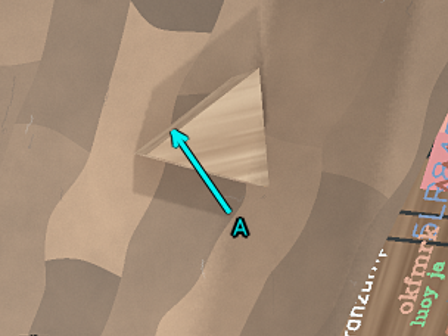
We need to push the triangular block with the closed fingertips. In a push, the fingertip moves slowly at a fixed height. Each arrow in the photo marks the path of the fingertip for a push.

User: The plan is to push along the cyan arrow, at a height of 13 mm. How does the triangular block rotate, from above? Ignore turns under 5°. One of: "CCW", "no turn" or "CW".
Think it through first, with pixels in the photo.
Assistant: The push goes from (228, 211) to (174, 132).
In the photo, it goes mostly up.
The center of mass is at (212, 138).
The push's line passes left of the center of mass.
Pushing up, left of the center of mass, turns it clockwise.
Answer: CW
